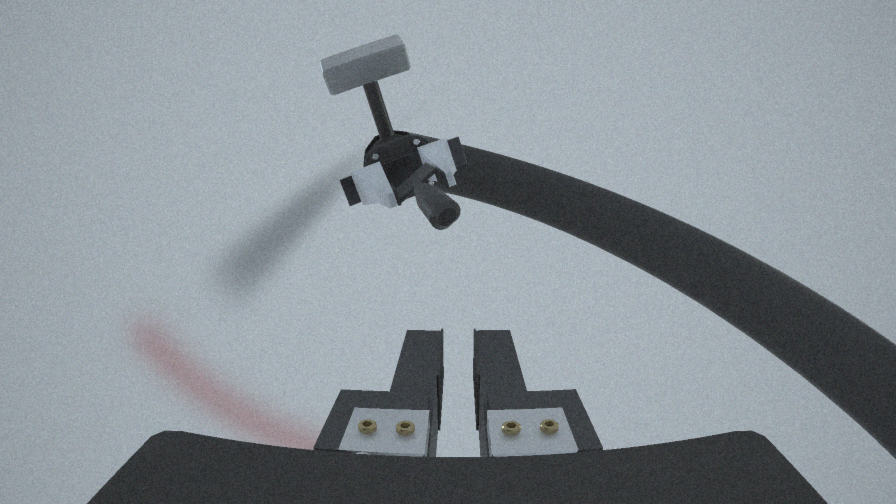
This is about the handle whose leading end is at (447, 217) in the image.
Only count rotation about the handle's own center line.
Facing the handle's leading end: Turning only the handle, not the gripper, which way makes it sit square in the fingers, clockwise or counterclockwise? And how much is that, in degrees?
22° clockwise
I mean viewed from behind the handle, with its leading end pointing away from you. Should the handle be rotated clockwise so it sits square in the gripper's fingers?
no
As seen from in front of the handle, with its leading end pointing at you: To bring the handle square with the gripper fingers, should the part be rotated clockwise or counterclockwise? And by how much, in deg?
22° clockwise
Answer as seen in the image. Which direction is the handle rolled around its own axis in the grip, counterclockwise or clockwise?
counterclockwise
